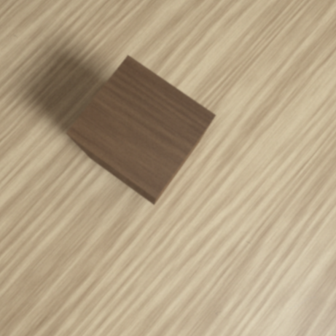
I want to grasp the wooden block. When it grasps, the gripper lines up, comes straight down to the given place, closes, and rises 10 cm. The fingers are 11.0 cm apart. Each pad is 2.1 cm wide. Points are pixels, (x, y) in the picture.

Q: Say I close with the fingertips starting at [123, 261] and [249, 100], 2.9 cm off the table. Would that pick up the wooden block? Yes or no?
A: Yes
